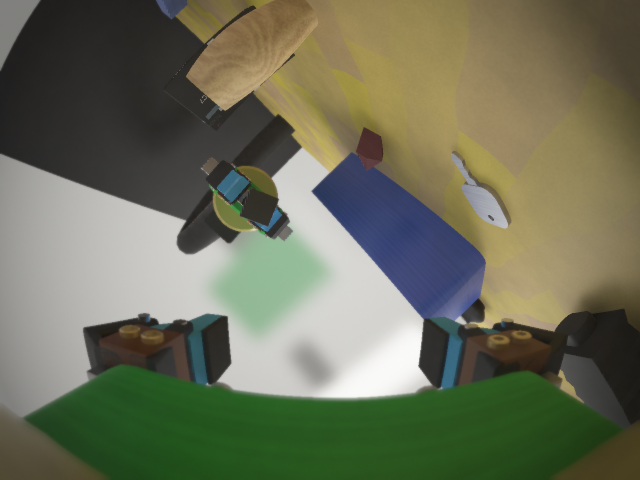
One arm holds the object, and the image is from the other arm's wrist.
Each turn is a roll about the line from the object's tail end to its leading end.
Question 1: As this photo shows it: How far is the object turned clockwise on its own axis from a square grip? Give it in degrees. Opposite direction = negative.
-20
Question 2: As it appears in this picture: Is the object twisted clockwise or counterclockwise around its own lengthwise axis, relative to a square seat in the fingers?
counterclockwise
